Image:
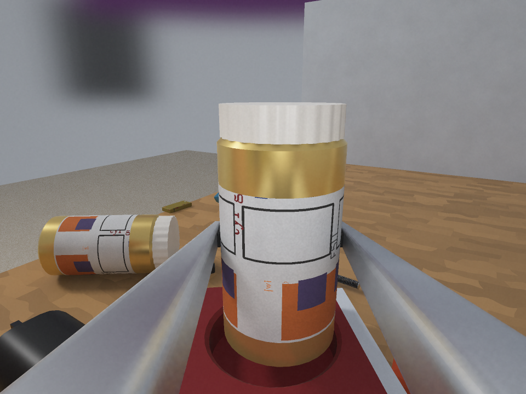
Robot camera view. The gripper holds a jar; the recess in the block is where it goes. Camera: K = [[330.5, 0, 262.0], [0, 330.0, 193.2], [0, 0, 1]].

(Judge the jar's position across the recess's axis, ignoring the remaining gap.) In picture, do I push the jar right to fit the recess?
No
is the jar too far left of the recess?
no
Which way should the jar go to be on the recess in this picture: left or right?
left
